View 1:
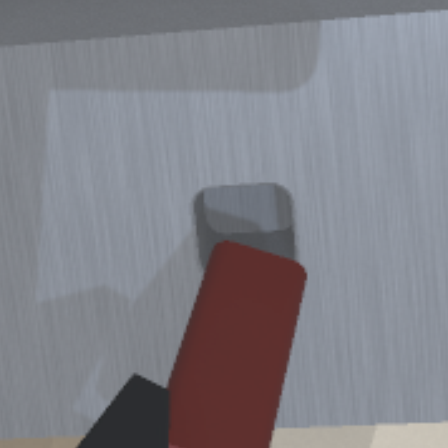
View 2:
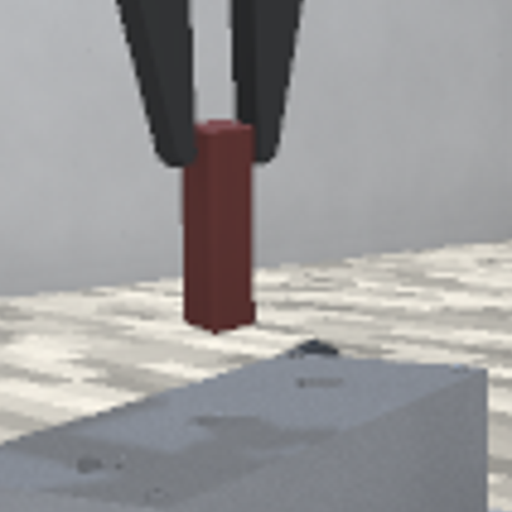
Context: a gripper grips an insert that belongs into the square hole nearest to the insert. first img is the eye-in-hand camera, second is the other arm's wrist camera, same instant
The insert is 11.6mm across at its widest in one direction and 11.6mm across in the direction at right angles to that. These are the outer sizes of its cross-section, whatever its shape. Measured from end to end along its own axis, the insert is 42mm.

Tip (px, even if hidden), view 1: x=251, y=288
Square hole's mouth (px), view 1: x=244, y=232
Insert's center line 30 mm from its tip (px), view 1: x=211, y=435
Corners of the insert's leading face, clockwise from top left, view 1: x=219, y=238, x=306, y=265, x=283, y=337, x=198, y=311
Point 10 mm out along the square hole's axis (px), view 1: x=242, y=263
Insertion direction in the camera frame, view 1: [0.15, -0.27, 0.95]
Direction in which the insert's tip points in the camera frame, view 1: [0.25, -0.37, 0.89]
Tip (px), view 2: x=219, y=324
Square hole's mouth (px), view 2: x=221, y=418
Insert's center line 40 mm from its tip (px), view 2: x=217, y=133
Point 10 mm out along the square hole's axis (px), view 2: x=220, y=371
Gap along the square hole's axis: 20 mm
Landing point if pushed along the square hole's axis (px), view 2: x=222, y=416
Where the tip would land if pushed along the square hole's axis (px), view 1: x=256, y=226
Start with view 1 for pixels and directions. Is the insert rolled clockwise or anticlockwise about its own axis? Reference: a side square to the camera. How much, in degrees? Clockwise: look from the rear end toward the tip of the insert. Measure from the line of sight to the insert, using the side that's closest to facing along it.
Clockwise, 1°
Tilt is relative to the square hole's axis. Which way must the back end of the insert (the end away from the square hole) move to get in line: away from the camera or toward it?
Toward it
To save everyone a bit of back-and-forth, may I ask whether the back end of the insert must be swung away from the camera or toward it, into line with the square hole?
Toward
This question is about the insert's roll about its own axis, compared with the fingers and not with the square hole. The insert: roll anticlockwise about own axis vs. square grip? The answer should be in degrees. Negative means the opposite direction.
+14
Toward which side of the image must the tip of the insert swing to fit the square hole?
Left
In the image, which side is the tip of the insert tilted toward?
Right
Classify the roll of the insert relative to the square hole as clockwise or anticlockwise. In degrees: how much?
Clockwise, 20°
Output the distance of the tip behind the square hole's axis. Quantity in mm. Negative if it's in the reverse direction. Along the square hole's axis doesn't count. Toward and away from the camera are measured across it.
-1
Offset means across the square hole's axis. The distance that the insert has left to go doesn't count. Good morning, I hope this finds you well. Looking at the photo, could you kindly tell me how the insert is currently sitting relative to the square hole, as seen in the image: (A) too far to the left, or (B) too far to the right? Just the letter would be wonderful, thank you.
B
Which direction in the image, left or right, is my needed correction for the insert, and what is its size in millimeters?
Left, 1 mm
